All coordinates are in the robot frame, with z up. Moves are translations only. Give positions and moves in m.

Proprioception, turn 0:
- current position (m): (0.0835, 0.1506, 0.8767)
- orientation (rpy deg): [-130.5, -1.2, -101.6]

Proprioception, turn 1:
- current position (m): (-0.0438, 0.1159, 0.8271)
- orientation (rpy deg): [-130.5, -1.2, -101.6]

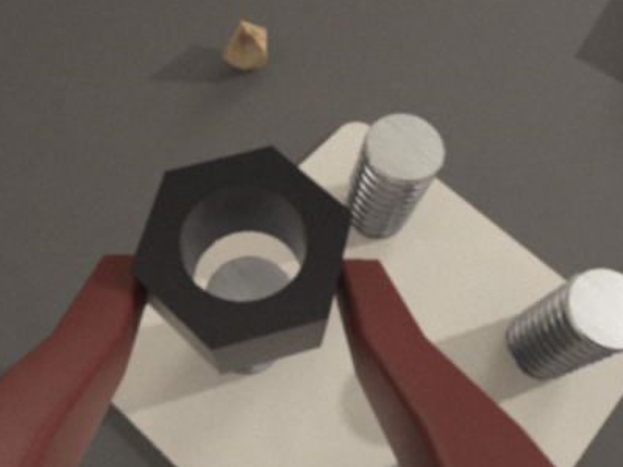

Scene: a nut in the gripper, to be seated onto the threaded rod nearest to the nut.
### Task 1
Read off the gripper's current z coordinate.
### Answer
0.8271 m

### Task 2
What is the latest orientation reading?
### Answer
[-130.5, -1.2, -101.6]

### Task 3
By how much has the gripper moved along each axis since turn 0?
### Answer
(-0.1273, -0.0347, -0.0496)
